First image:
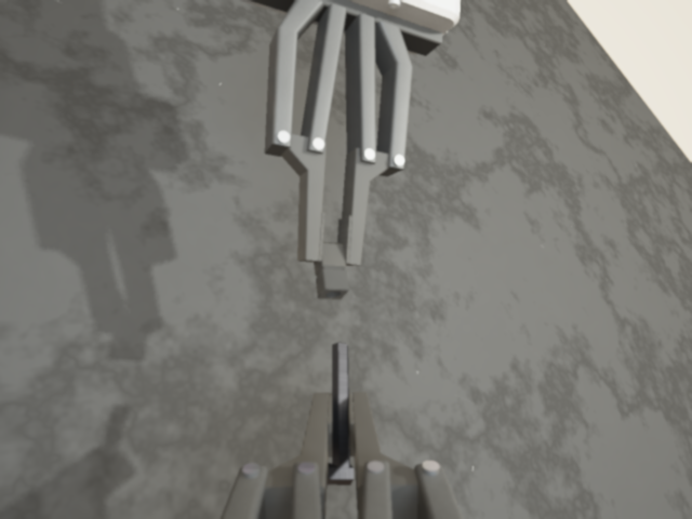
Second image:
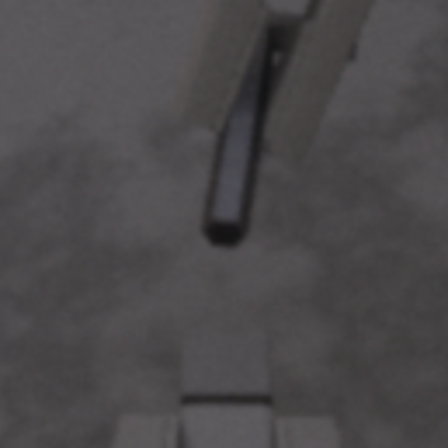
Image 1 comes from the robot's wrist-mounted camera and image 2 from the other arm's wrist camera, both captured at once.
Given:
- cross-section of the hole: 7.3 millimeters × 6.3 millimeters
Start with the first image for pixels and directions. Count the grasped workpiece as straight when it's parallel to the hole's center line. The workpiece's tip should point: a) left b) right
a
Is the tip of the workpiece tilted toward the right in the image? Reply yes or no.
yes
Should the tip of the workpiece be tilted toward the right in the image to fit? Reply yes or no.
no
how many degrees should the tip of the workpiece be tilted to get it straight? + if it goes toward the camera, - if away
+3°
